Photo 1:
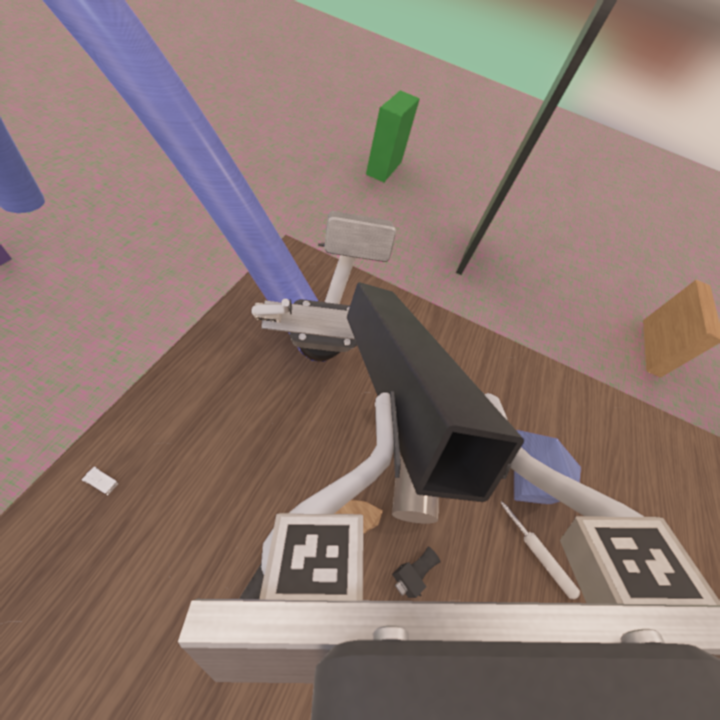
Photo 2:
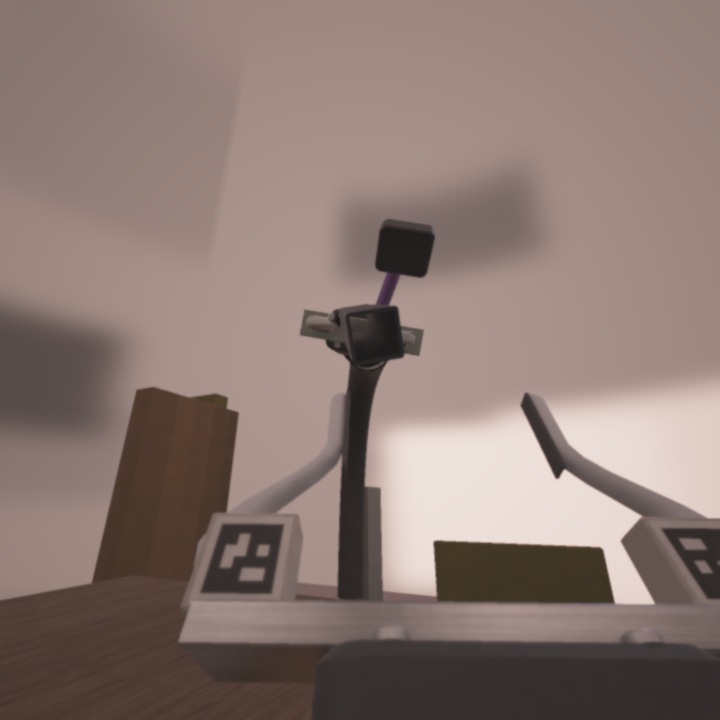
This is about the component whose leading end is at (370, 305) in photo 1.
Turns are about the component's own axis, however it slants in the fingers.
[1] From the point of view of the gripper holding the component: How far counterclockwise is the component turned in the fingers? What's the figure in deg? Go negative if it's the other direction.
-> -18

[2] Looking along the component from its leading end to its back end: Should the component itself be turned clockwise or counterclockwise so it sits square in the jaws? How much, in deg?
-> 18° clockwise

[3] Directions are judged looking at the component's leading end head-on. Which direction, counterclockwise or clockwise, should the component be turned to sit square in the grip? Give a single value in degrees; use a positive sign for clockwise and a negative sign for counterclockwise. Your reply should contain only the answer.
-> 18

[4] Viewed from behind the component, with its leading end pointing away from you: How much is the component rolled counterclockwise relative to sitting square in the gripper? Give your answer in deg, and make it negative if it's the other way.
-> -18
